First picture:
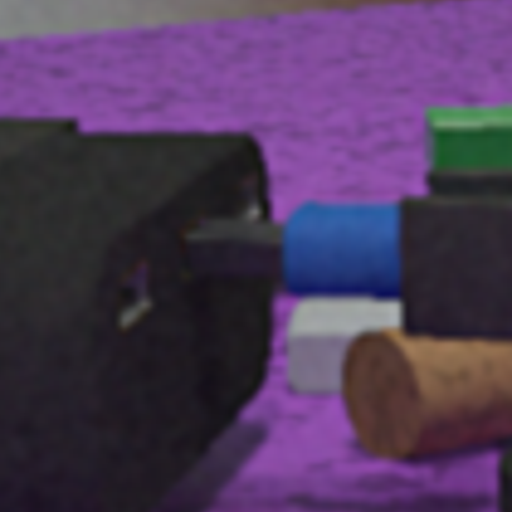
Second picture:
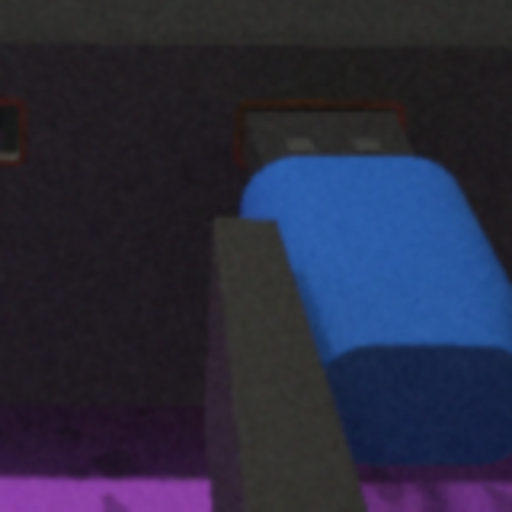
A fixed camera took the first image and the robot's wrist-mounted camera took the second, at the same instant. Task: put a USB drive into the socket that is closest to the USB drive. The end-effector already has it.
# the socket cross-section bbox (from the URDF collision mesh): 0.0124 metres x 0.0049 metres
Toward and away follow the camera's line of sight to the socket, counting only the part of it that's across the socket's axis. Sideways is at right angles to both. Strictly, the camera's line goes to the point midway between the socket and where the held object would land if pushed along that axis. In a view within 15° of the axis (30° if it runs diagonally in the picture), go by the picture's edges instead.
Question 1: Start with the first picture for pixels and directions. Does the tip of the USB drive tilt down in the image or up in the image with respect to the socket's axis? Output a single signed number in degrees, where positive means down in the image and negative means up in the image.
0
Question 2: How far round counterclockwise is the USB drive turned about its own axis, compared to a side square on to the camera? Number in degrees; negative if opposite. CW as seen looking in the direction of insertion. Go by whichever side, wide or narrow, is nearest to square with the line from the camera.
11
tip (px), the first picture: (195, 246)
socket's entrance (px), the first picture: (194, 246)
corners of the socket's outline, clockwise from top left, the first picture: (182, 235), (205, 217), (206, 256), (183, 276)
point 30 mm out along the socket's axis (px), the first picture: (448, 251)
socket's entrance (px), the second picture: (318, 134)
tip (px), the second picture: (318, 135)
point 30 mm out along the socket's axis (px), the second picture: (410, 363)
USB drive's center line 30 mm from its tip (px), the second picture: (409, 367)
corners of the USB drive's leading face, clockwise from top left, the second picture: (244, 109), (394, 111), (390, 161), (242, 160)
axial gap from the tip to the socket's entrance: 0 mm
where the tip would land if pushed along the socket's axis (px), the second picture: (317, 134)
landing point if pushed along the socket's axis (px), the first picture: (194, 246)
